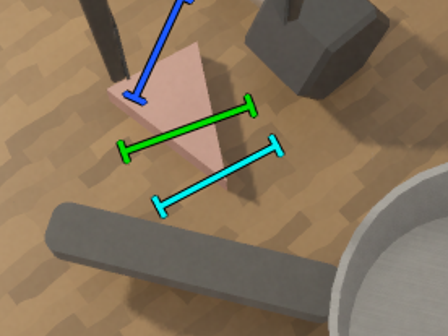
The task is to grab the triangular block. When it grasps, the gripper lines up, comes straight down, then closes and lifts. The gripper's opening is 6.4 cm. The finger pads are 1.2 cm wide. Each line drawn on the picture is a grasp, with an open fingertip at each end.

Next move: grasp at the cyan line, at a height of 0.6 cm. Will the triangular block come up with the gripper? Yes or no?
Yes
